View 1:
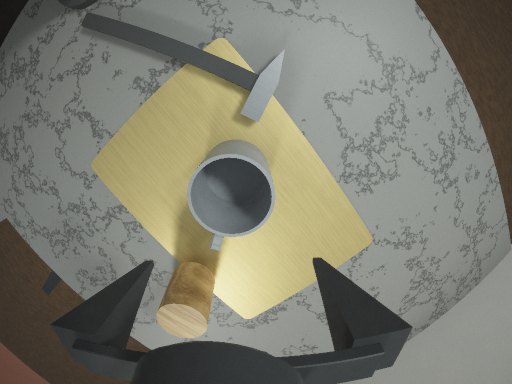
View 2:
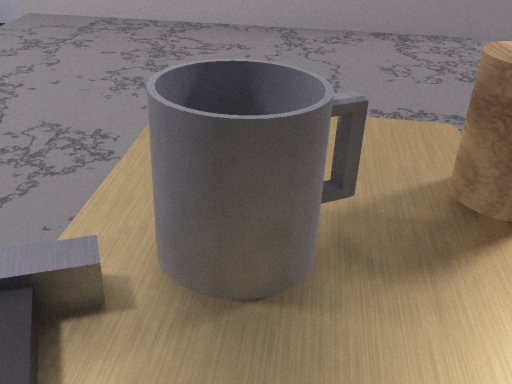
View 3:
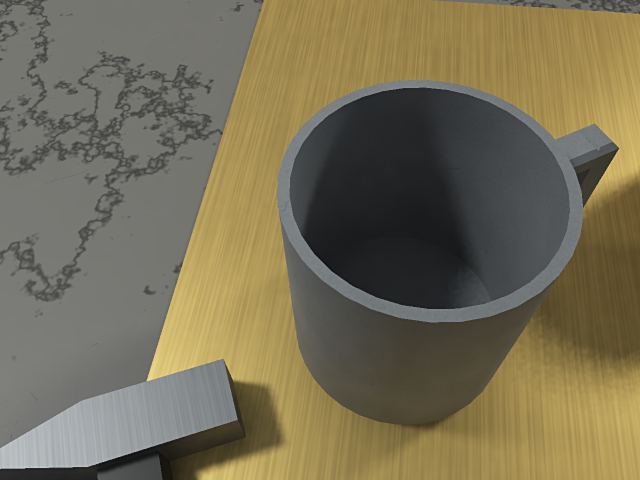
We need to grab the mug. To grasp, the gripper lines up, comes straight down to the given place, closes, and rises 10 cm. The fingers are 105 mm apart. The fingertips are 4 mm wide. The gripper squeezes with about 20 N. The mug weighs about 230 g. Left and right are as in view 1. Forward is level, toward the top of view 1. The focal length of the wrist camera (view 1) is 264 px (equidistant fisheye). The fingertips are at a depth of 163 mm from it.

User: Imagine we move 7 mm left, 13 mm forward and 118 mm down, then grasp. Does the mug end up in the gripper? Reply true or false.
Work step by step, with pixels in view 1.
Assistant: Open fingertips: [182, 187] and [283, 183]
Their height above the table: 62 mm
Way in: clear.
The fingers overlap it by 27 mm from their tips.
Width at the pads: 81 mm
Once gripped, the pads press on it head-on.
Weight: about 230 g
Center of mass: [232, 186], 10 mm horizontally from the middle of where it's gripped
The pads can hold that.
Answer: true
